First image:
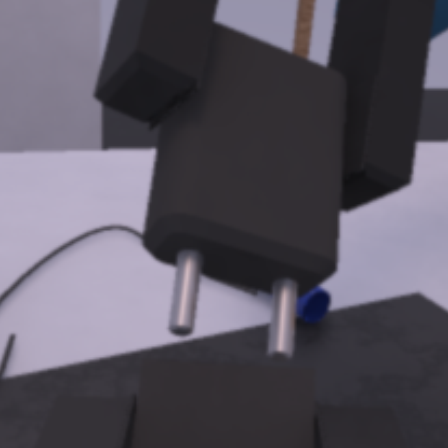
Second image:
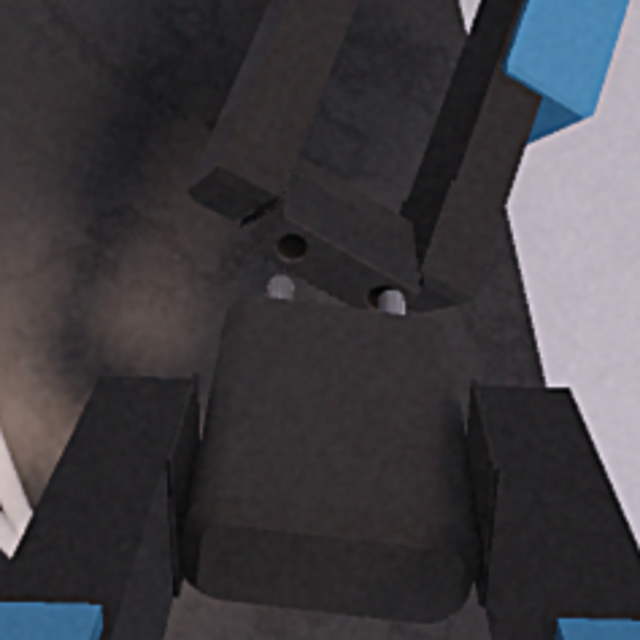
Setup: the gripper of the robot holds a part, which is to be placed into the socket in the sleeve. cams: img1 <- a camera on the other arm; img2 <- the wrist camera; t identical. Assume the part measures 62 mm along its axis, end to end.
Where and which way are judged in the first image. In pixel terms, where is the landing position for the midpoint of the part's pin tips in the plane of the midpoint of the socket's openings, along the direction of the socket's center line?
(229, 373)
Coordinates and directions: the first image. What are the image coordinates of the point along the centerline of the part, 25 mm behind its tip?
(243, 222)
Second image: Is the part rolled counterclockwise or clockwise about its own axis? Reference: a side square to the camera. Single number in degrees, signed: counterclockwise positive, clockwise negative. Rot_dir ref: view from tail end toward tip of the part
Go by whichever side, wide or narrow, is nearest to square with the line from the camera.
-7.3
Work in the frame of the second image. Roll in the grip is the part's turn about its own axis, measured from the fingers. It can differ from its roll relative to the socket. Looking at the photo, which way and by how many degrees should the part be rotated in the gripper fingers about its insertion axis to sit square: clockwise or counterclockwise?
counterclockwise, 7.4°
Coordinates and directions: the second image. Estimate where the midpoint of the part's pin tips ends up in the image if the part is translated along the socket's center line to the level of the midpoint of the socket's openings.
(336, 274)
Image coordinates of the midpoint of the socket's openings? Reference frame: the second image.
(337, 273)
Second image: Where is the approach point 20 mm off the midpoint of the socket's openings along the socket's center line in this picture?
(336, 344)
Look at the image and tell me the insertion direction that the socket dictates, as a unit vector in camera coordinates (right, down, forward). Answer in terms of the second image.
[0.03, -0.57, 0.82]
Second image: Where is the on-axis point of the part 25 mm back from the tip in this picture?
(334, 381)
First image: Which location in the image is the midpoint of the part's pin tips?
(231, 346)
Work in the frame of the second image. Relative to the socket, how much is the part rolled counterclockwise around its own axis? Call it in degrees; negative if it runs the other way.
25.5
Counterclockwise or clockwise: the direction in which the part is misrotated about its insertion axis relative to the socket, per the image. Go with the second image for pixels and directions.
counterclockwise
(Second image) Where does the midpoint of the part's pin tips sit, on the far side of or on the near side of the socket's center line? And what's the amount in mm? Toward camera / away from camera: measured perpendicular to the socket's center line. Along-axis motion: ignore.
0.2 mm to the far side
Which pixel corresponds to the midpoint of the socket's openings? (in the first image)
(229, 373)
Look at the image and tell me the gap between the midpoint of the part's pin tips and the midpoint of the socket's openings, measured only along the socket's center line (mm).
5.2
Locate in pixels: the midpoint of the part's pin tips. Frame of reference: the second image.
(336, 291)
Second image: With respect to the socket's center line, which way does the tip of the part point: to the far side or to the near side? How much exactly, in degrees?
2.6° to the far side
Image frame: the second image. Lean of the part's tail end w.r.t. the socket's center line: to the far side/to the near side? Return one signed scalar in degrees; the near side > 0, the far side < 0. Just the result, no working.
2.6
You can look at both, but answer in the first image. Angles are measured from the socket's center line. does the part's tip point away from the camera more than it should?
yes
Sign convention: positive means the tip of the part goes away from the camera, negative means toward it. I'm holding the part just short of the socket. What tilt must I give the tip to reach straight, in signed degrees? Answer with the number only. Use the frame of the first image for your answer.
-2.2
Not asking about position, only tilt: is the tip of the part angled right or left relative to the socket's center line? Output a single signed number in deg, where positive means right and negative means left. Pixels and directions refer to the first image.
-1.3
